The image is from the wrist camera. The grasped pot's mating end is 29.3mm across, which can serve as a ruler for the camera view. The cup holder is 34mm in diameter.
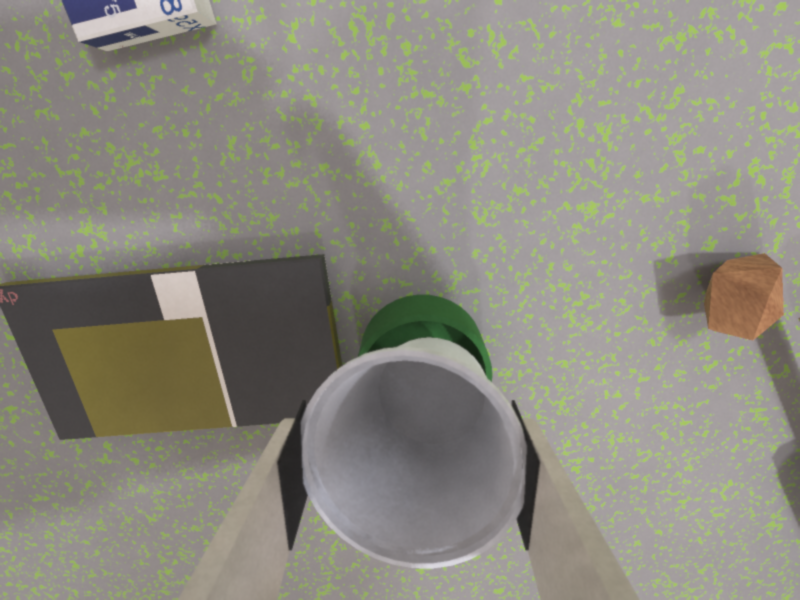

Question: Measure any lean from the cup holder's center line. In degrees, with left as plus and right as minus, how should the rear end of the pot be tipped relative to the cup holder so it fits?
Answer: -9°

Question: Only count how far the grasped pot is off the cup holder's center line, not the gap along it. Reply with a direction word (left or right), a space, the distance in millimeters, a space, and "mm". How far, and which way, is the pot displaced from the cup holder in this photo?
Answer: right 1.8 mm

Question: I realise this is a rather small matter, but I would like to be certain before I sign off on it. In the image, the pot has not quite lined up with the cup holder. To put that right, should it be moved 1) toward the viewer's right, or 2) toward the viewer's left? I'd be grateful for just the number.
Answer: 2

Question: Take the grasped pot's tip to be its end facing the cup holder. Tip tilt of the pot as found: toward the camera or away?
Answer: As found, the tip is tilted 11° away from the camera.

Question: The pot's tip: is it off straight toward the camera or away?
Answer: Away, by 11°.

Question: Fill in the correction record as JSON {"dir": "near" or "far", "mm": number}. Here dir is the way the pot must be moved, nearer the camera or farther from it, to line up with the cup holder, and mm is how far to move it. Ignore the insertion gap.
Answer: {"dir": "near", "mm": 0.7}
